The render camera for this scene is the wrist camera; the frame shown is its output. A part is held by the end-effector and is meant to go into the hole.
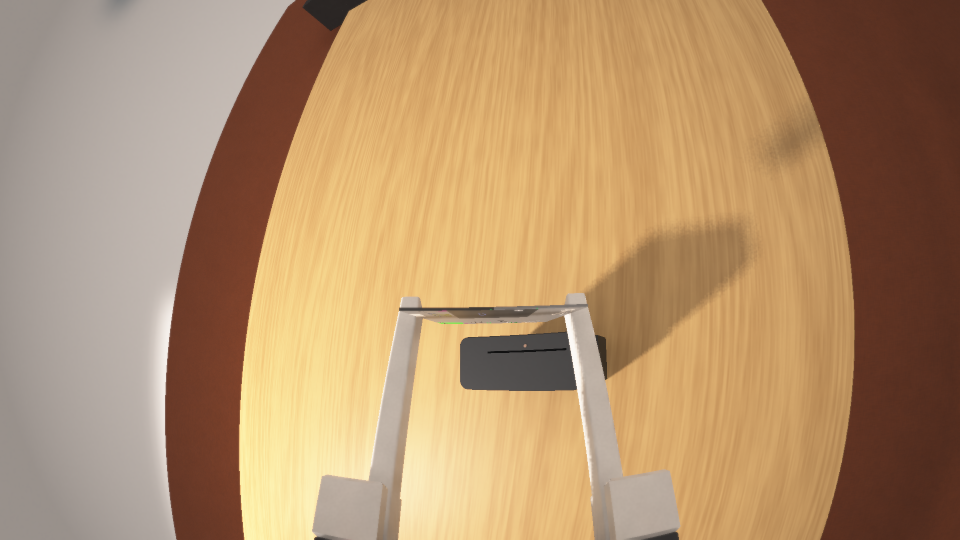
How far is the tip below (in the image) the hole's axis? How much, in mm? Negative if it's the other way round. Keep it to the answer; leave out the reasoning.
-13.8
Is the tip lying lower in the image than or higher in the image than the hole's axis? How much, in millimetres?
Higher, 13.8 mm
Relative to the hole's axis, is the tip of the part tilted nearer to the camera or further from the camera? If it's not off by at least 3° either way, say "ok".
Further
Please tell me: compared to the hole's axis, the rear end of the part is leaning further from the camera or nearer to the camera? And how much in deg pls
Nearer, 25°
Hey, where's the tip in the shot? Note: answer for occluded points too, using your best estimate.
(493, 322)
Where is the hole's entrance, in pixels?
(525, 351)
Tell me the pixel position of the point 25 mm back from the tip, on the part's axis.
(493, 320)
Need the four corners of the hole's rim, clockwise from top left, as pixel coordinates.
(488, 351), (565, 348), (565, 350), (488, 353)
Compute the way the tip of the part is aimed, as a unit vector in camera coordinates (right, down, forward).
[0.04, 0.21, 0.98]
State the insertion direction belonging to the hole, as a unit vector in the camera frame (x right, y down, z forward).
[0.46, 0.24, 0.86]
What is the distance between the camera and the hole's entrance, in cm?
23.3 cm
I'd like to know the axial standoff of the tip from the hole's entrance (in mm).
51.3 mm
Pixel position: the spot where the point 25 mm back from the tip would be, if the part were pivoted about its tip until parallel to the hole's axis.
(470, 317)
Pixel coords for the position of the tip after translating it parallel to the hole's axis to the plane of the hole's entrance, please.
(527, 329)
